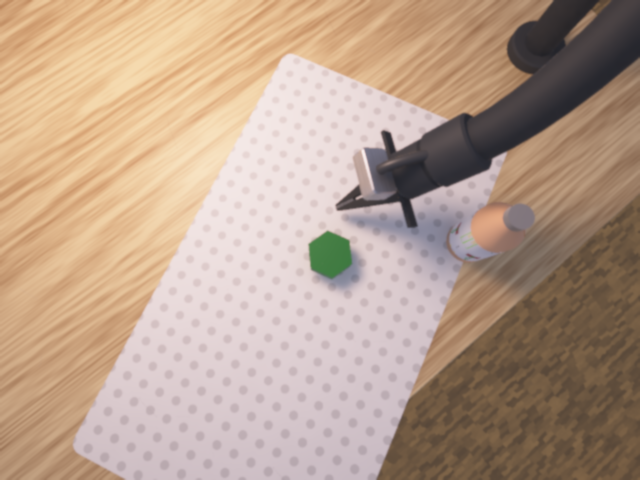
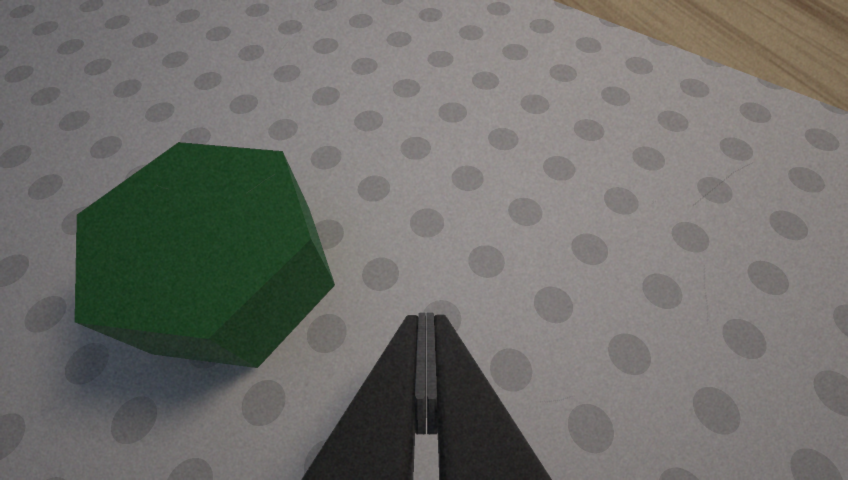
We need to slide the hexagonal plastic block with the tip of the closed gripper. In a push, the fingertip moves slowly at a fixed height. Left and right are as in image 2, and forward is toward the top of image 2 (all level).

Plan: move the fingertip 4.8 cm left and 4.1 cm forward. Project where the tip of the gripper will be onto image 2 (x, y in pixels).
(275, 202)

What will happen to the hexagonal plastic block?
It slides, and turns counterclockwise by about 25° (seen from above).

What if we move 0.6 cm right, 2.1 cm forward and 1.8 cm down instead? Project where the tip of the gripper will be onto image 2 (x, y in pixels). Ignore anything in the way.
(443, 282)

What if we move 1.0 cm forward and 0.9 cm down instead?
(426, 303)

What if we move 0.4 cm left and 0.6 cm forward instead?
(411, 303)

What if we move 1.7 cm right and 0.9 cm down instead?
(484, 336)

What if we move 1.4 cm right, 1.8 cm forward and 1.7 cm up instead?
(478, 235)

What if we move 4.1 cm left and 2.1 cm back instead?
(256, 411)
